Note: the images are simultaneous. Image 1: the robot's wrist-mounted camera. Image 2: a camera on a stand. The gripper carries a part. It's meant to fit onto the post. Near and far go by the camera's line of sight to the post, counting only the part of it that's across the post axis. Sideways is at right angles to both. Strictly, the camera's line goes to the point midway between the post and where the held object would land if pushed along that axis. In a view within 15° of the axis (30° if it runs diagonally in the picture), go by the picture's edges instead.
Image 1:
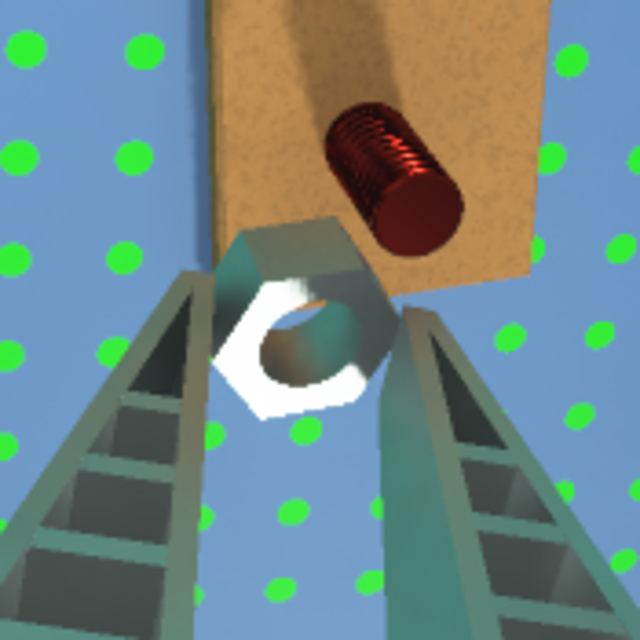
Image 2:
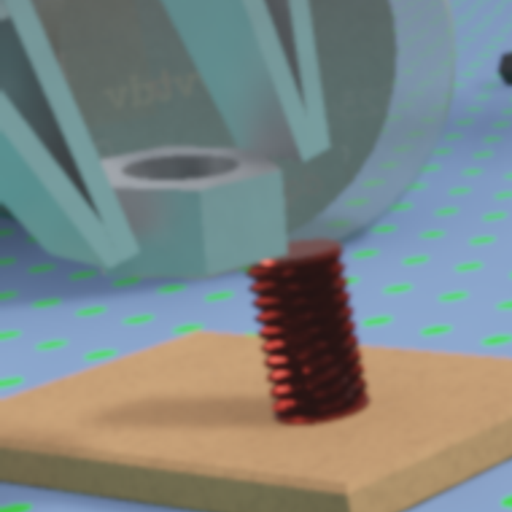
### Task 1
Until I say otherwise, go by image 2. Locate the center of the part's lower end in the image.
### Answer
(188, 254)
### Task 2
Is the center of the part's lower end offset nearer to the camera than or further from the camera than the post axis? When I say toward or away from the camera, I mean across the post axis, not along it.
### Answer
nearer
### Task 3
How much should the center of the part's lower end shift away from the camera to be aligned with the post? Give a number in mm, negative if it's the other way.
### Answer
12.0
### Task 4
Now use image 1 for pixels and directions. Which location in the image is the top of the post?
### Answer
(419, 217)
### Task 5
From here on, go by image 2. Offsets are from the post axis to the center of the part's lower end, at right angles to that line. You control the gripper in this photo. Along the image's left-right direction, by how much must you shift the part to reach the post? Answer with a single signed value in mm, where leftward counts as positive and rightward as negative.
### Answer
-9.4 mm
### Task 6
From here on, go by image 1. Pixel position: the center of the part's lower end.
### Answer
(284, 288)
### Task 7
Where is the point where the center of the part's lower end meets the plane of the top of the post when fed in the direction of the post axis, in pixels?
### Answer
(275, 269)
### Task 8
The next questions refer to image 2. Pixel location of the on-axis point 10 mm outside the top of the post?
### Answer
(274, 154)
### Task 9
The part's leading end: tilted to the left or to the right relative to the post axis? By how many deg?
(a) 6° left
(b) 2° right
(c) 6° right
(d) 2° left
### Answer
a
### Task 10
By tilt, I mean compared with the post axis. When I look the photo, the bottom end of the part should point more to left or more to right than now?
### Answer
right
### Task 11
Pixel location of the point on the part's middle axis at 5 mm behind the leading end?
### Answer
(184, 203)
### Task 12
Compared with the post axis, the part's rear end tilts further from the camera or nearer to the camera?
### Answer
nearer
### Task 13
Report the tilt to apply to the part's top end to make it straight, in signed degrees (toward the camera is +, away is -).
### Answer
-5°
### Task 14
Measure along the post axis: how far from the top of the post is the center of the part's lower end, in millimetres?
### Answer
3.6 mm
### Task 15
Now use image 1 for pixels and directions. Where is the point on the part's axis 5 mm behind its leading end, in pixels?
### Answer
(300, 320)
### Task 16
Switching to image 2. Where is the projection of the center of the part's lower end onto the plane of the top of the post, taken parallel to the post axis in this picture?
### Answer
(196, 290)
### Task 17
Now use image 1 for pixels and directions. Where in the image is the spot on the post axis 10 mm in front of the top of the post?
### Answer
(455, 267)
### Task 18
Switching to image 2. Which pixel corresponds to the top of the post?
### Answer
(292, 249)
